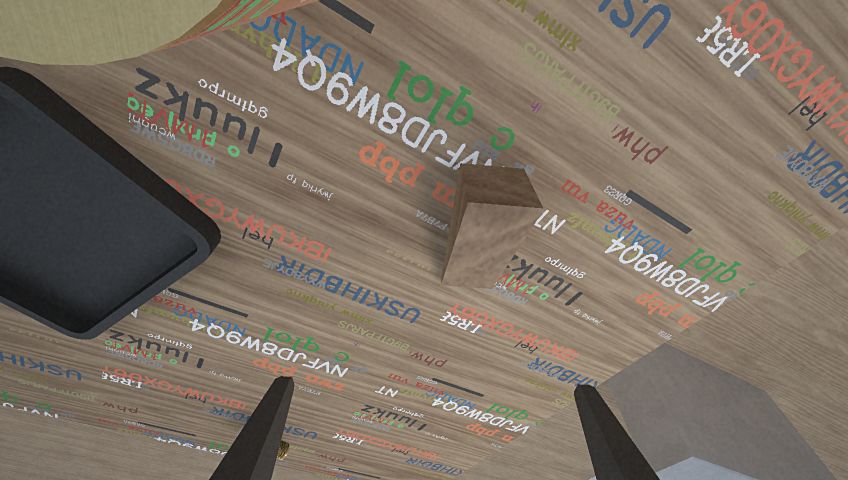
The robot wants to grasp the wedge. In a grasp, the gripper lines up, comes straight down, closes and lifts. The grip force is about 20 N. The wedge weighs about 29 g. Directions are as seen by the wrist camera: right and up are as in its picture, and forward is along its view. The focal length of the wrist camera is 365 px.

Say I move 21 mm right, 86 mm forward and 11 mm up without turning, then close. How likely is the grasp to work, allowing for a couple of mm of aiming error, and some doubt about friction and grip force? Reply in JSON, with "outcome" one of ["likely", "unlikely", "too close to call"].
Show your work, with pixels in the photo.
Open fingertips: [385, 301] and [549, 306]
Their height above the table: 17 mm
Way in: clear.
Between the pads: nothing. They close 12 mm short of it.
Answer: {"outcome": "unlikely"}

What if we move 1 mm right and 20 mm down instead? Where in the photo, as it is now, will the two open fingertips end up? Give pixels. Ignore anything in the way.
[296, 440] and [578, 447]

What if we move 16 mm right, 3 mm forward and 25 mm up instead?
[344, 302] and [620, 311]
